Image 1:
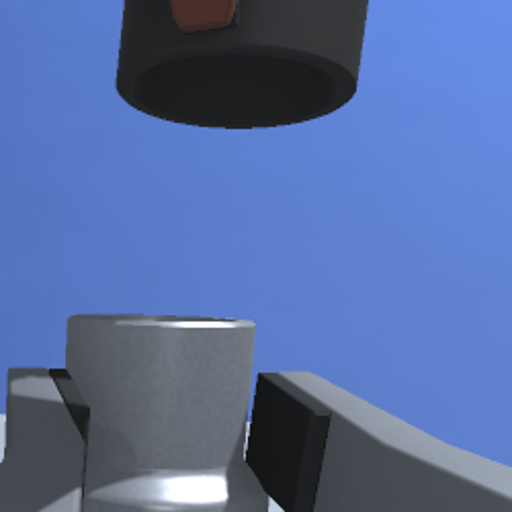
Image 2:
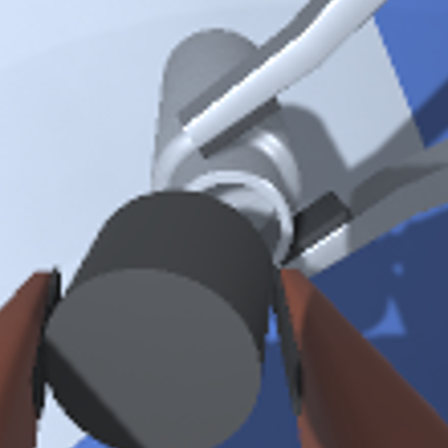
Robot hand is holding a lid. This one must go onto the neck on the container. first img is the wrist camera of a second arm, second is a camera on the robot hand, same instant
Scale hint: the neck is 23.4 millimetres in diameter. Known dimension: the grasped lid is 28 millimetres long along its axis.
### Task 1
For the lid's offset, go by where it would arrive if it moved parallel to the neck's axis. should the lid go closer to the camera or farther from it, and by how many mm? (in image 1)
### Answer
closer to the camera, 7 mm
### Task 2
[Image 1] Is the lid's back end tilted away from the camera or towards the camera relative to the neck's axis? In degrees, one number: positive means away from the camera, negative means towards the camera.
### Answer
+7
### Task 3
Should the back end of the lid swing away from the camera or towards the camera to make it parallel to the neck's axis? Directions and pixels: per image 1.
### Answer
towards
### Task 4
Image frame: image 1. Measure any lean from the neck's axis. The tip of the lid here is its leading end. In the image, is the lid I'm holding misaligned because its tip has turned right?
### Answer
No
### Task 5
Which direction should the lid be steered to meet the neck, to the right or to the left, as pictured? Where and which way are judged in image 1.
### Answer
It should be steered to the left.
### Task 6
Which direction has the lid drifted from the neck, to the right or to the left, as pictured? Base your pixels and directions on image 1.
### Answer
It has drifted to the right.
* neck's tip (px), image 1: [160, 318]
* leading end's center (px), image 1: [232, 93]
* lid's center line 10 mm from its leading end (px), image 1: [242, 8]
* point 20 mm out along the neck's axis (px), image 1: [171, 149]
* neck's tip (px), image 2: [229, 231]
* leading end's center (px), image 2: [181, 276]
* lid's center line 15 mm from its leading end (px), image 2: [165, 322]
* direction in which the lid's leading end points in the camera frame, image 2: [0.17, -0.41, 0.90]
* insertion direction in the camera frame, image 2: [0.03, -0.41, 0.91]
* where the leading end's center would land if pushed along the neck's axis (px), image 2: [183, 208]
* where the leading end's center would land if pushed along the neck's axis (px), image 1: [213, 318]
